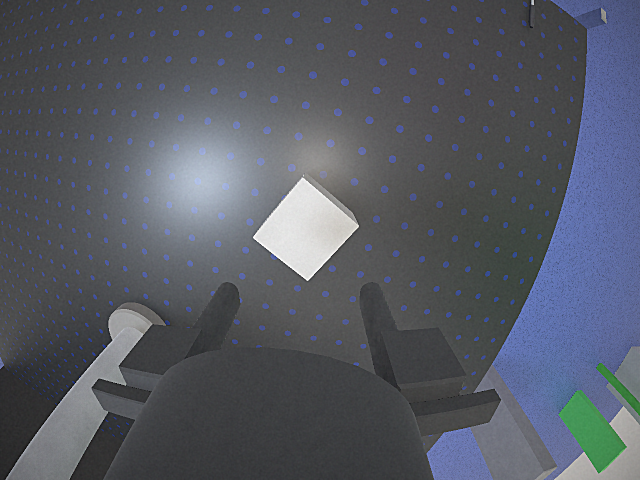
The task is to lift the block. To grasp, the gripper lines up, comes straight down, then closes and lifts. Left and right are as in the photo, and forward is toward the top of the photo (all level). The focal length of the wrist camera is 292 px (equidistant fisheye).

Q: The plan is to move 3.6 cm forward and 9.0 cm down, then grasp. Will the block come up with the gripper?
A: No.

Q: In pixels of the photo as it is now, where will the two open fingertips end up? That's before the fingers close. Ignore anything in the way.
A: (266, 194) and (345, 193)

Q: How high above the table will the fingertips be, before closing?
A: 4.9 cm

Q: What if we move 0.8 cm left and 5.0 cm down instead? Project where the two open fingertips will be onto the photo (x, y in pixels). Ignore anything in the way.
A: (246, 259) and (337, 259)

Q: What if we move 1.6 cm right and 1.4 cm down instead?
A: (274, 285) and (385, 284)
